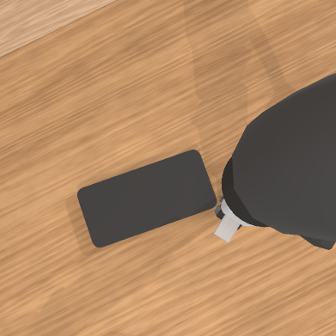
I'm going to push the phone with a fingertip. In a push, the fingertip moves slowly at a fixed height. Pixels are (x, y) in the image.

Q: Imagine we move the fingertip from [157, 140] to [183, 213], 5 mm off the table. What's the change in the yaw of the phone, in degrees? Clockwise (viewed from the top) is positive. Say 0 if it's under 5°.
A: 45

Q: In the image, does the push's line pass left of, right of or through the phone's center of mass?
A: Right of it

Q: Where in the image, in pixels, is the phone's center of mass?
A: [147, 198]
